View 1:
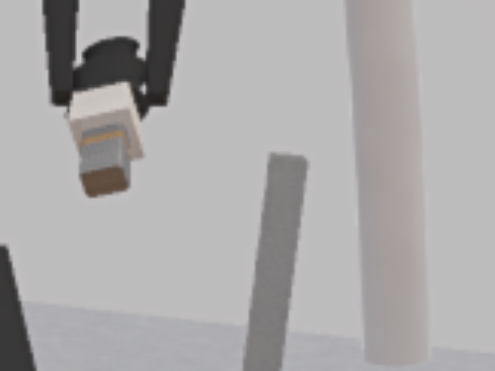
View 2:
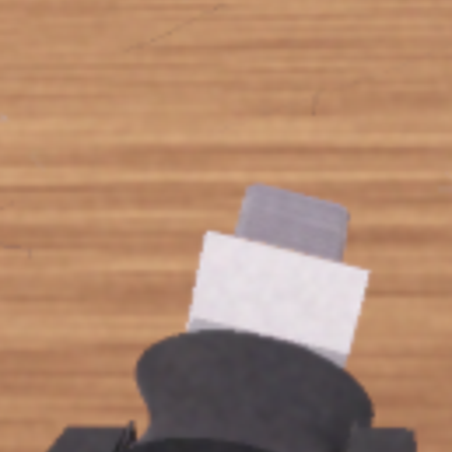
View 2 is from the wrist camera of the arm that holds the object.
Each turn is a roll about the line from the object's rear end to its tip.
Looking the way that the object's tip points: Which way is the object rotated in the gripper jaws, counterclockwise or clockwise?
Clockwise
